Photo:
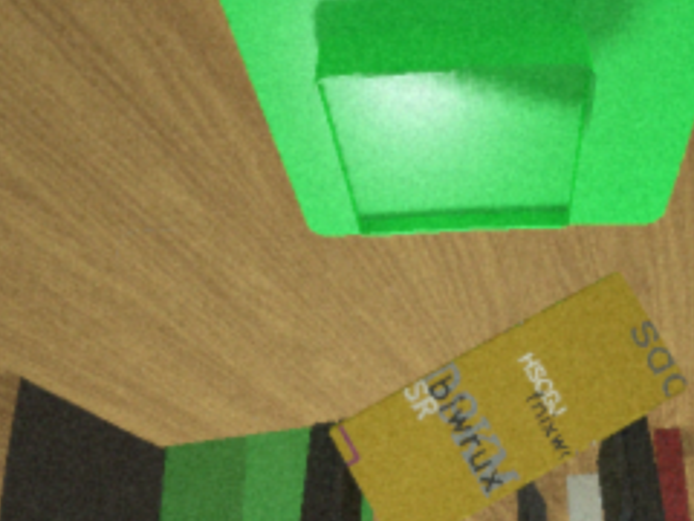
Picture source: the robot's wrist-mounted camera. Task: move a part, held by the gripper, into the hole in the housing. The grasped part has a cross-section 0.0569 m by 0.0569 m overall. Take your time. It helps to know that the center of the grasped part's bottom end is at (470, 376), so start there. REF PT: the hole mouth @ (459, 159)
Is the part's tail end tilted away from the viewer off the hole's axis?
Yes

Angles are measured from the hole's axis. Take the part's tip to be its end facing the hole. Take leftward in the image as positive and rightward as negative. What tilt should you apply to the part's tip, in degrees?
-28°

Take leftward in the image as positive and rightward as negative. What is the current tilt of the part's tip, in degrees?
28°

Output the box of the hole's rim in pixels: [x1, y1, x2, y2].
[316, 68, 591, 234]

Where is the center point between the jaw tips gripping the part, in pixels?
(479, 439)

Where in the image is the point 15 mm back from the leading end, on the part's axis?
(507, 439)

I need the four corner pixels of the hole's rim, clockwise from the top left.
(316, 83), (591, 68), (569, 225), (360, 234)

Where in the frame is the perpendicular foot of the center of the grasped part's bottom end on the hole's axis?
(469, 379)

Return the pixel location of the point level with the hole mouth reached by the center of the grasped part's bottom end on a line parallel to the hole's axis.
(460, 155)

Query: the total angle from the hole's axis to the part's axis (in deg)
31
